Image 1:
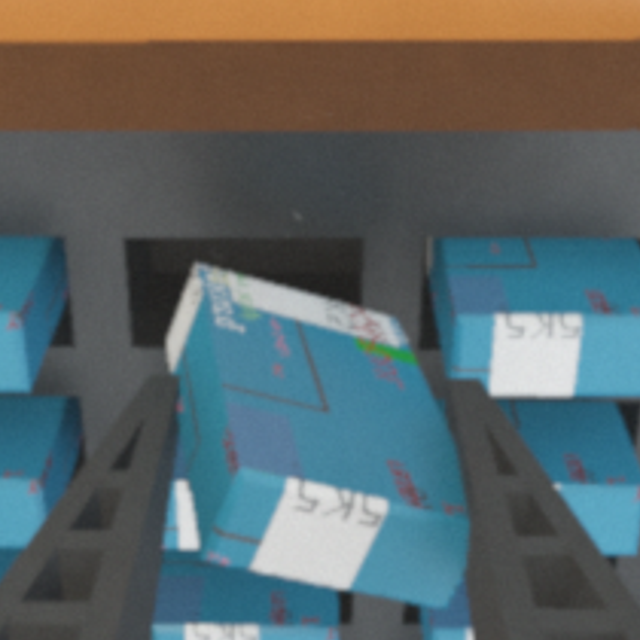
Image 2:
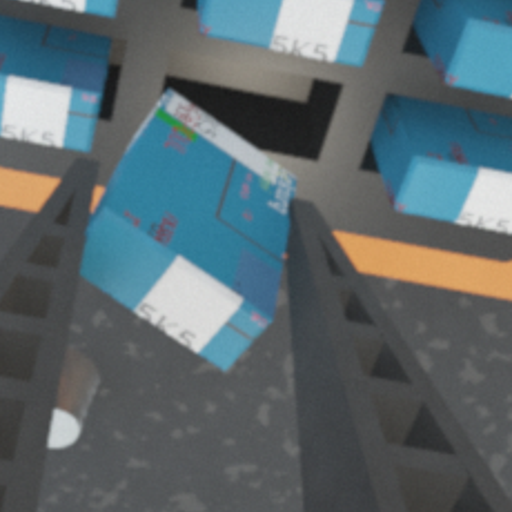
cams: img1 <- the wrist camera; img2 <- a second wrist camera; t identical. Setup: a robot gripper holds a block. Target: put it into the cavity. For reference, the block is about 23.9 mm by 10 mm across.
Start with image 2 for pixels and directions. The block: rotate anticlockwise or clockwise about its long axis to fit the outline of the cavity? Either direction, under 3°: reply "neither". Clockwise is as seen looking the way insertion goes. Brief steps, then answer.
Across its tip, its midline runs from (155, 114) to (274, 196)
Matched to the cavity, that would run from (146, 136) to (286, 175)
So it's rolled about 21° clockwise
=> anticlockwise

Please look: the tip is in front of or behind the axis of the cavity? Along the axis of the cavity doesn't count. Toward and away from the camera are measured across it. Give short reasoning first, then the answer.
Image 2: tip at (215, 155), cavity at (246, 107)
Image 1: tip at (281, 327), cavity at (244, 294)
Let g be the gap along the axis, d the offset away from image 2's camera, and s the offset to the right in image 2
s ≈ -5.4 mm
In image 2 it looks 6.9 mm out along the axis: 0.45 g + 0.89 d + 0.03 s = 6.9
In image 1 it looks 3.2 mm out along the axis: 0.42 g - 0.83 d + 0.36 s = 3.2
Solving: g = 14.0 mm, d = 0.9 mm
=> behind

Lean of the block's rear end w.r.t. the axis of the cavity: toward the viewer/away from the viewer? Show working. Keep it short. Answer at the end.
Tip at (215, 155)
30 mm back along its center line: (180, 252)
If it were straight, that would be at (218, 270)
The difference has a component of 17.2 px toward the viewer
At about 6.39 px/mm, that's 17.2 / 6.39 = 2.7 mm
Its rear end leans asin(2.7 / 30) = 5° that way, so its tip points away from the viewer
=> toward

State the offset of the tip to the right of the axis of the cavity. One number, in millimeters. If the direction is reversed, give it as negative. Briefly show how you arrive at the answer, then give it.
Tip at (215, 155), cavity at (246, 107)
Gap along the axis ≈ 14.0 mm
Pushed straight in, it lands at (214, 114)
Its miss has a component of 32.4 px to the left
Scale that way ≈ 6.03 px/mm
Offset = 32.4 / 6.03 = 5.4 mm
=> -5.4

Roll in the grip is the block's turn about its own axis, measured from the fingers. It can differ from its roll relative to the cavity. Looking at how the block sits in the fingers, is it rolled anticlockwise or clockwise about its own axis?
clockwise

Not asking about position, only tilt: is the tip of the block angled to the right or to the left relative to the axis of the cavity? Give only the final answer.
right
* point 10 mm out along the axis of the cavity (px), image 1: (240, 330)
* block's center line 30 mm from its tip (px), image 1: (329, 481)
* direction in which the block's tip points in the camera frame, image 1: [-0.14, -0.55, 0.83]
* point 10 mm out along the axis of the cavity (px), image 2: (249, 135)
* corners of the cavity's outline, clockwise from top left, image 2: (170, 48), (344, 83), (318, 162), (152, 130)
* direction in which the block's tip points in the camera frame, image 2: [0.20, -0.47, 0.86]
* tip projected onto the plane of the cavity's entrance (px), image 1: (284, 276)

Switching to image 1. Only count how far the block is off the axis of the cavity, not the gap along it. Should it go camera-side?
No.

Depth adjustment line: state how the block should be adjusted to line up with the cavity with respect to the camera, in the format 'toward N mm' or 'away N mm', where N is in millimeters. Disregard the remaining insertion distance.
away 2.9 mm
